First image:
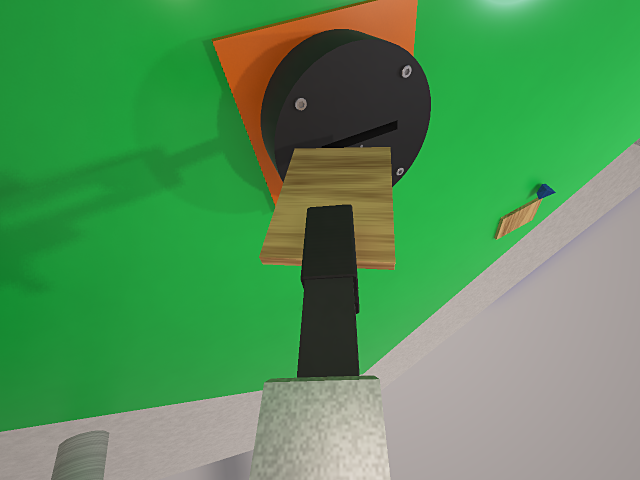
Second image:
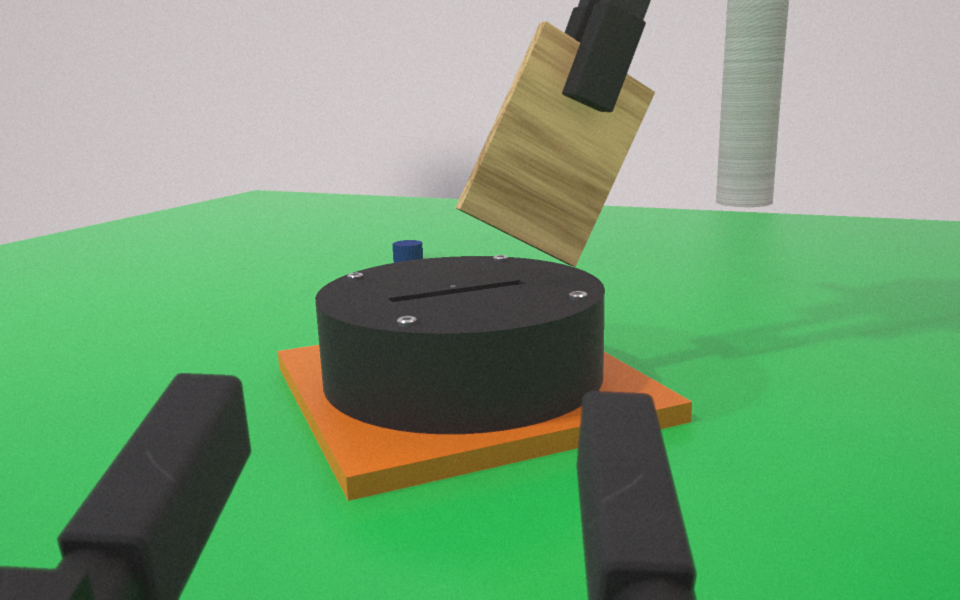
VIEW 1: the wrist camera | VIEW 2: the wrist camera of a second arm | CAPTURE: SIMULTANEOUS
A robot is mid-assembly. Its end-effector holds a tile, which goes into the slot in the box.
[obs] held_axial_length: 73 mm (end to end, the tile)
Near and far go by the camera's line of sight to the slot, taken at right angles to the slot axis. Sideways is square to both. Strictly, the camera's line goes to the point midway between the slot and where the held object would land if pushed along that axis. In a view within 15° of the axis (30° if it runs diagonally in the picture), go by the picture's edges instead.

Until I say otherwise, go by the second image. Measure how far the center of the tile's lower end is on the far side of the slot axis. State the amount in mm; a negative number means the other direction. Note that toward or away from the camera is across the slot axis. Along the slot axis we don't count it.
1.8

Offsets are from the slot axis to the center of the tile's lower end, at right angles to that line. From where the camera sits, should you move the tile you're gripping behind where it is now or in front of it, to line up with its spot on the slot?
In front

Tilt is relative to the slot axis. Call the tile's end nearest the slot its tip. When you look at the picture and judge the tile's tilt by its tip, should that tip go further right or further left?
The tip should go further right.

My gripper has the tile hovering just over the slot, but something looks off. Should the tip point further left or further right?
Further right.

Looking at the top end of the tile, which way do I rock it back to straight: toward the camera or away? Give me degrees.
Toward the camera, 16°

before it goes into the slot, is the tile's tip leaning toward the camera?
yes

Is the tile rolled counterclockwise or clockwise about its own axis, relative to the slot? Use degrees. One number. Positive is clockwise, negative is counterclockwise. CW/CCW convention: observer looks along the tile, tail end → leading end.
2

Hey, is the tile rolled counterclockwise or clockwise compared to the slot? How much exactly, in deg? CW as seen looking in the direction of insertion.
2 deg clockwise
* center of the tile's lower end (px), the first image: (341,151)
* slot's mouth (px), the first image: (360,137)
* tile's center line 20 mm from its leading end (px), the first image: (338,174)
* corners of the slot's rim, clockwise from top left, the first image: (321,146), (397,120), (397,129), (322,155)
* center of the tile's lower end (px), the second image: (517,238)
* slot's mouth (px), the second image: (458,290)
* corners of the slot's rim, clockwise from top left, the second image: (387,298), (519,280), (526,283), (392,302)
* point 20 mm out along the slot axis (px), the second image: (456,238)
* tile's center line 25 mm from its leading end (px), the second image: (545,176)
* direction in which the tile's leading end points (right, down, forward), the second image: [-0.42, 0.91, 0.01]
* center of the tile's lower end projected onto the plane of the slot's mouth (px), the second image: (517,287)
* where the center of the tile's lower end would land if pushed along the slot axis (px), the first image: (328,137)

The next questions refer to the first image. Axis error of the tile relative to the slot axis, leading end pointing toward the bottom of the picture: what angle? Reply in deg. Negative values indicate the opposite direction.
-26

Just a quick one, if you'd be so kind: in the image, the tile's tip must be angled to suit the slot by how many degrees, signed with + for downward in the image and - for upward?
+26°

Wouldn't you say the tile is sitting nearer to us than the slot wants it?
Yes

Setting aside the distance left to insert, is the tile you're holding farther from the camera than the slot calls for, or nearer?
Nearer
